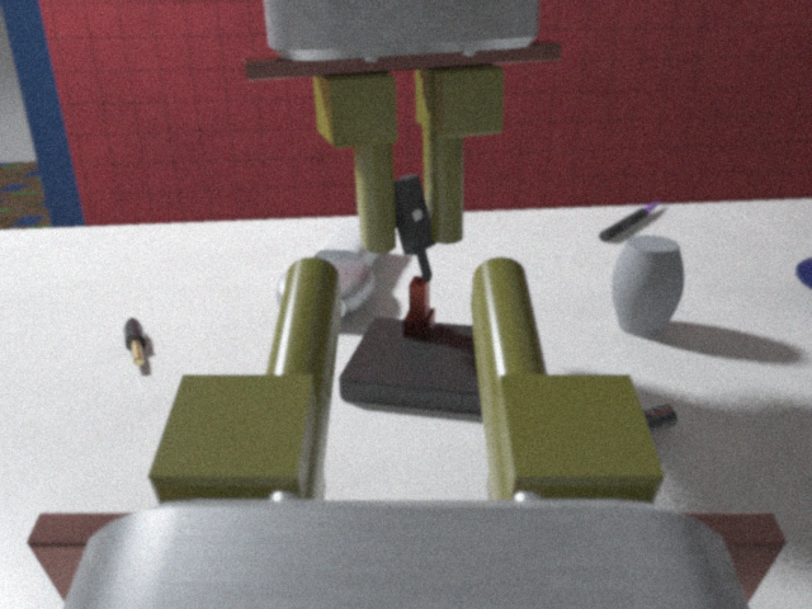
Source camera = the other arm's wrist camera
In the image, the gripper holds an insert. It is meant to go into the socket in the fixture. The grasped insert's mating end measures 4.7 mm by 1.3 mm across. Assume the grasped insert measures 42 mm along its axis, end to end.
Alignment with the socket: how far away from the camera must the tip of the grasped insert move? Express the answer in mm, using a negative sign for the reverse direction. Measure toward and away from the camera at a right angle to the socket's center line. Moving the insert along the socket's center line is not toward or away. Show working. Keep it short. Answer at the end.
Tip at (429, 281), socket at (419, 280)
Gap along the axis ≈ 0.4 mm
Pushed straight in, it lands at (429, 282)
Its miss has a component of 2.1 px toward the camera
Scale that way ≈ 0.96 px/mm
Offset = 2.1 / 0.96 = 2.2 mm
=> 2.2
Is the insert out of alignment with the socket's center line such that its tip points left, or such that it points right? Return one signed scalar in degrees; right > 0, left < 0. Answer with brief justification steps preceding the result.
Tip at (429, 281)
30 mm back along its center line: (409, 210)
If it were straight, that would be at (429, 209)
The difference has a component of 19.4 px left
At about 2.6 px/mm, that's 19.4 / 2.6 = 7.5 mm
Its top leans asin(7.5 / 30) = 14° that way, so its tip points right
=> 14
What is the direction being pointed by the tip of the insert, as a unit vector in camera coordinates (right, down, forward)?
[0.26, 0.90, 0.34]
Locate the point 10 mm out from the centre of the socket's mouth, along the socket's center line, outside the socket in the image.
(419, 257)
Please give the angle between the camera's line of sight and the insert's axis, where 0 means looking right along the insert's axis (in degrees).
71
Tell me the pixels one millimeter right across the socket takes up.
2.5
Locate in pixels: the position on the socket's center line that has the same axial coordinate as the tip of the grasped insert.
(419, 279)
